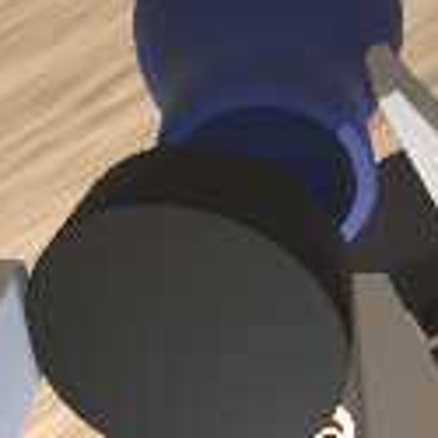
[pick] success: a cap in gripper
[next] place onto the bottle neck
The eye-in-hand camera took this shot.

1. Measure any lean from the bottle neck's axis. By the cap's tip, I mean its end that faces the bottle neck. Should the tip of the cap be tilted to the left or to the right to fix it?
The tip should be tilted to the left.
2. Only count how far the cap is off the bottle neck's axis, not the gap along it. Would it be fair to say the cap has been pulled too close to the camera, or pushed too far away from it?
pushed
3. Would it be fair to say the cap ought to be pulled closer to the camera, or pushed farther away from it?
pulled
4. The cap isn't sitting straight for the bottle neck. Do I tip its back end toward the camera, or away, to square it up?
Away
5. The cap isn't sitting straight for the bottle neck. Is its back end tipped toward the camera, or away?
Toward
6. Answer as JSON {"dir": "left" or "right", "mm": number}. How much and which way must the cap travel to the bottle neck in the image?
{"dir": "right", "mm": 5.4}
